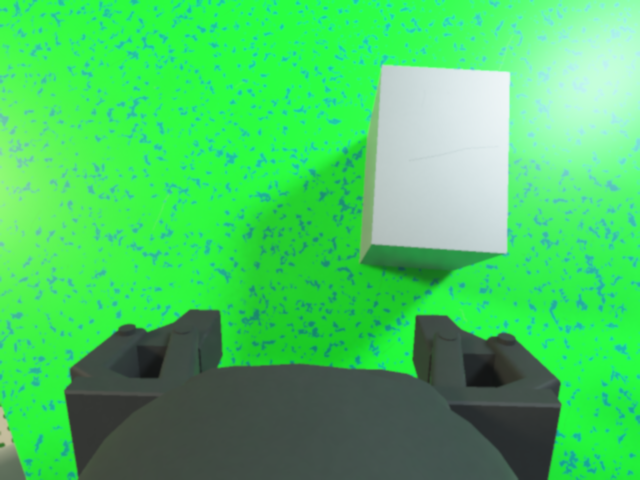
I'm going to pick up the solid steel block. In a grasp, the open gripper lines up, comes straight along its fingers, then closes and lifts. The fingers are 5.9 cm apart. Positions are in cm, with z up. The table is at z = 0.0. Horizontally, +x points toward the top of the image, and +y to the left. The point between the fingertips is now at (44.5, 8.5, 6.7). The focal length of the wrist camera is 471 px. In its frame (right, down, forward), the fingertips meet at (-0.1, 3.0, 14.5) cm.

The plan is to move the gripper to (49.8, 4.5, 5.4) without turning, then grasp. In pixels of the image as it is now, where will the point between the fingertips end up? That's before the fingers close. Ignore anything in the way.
(433, 181)

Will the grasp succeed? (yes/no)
yes

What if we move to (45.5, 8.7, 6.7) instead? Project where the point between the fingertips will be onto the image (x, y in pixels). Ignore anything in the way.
(310, 305)
